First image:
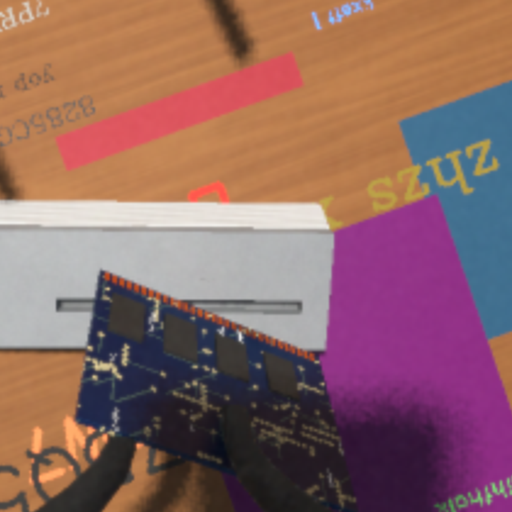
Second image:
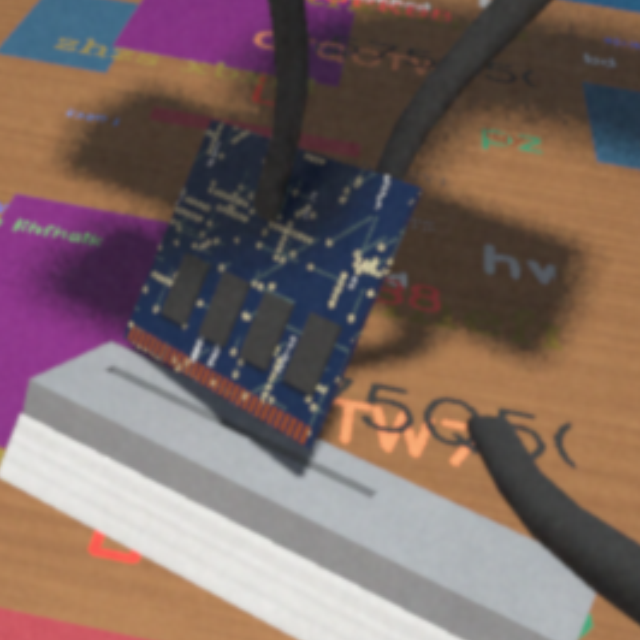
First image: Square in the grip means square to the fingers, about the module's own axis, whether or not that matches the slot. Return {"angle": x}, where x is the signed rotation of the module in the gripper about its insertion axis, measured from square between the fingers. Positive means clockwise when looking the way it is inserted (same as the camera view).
{"angle": 24}
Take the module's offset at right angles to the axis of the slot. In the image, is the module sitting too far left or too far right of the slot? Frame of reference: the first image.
Right
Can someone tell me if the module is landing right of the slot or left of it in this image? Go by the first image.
It's landing right of it.
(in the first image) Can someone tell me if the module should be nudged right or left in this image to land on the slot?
It should be nudged left.
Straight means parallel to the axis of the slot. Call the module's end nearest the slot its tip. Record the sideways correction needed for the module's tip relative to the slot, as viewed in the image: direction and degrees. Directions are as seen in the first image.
Left, 3°
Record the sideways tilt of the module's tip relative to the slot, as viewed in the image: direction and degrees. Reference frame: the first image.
Right, 3°
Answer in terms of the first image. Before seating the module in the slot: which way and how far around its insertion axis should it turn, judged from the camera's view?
counterclockwise 24°
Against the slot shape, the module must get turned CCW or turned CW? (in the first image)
CCW
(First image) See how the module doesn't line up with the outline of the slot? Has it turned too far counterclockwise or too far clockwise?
clockwise
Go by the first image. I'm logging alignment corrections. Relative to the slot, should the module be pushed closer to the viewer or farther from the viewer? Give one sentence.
It should be pushed closer to the viewer.
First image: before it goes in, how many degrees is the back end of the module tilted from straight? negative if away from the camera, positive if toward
-18°
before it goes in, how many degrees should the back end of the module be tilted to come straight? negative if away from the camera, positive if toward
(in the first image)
+18°
